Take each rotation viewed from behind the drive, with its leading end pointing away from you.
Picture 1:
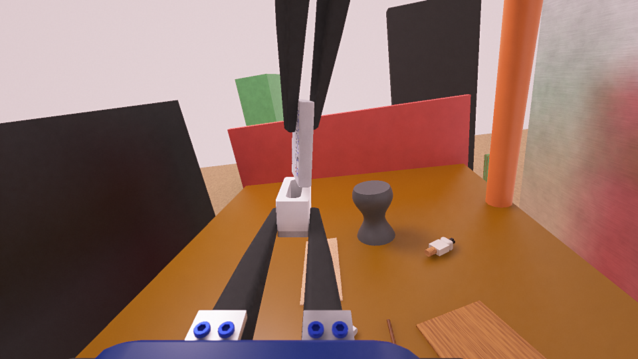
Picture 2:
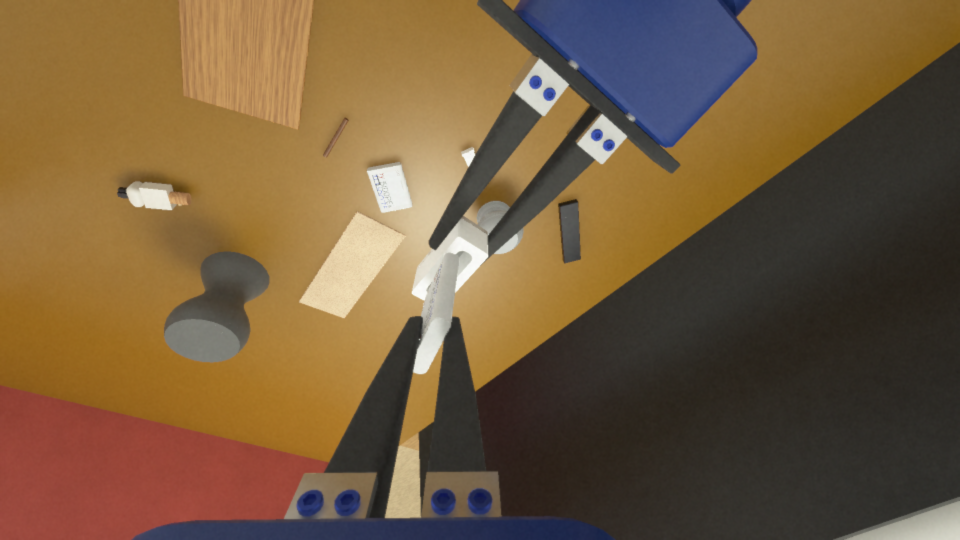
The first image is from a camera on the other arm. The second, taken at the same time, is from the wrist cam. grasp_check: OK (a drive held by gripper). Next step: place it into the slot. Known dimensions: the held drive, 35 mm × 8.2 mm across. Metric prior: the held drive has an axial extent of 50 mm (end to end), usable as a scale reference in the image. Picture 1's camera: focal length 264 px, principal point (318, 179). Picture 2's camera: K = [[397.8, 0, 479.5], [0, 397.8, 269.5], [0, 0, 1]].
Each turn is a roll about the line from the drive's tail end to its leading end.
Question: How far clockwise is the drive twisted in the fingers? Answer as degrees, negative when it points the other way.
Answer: 22
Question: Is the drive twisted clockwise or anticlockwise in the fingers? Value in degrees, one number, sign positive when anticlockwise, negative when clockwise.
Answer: -22
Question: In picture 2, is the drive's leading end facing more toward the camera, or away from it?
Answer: away
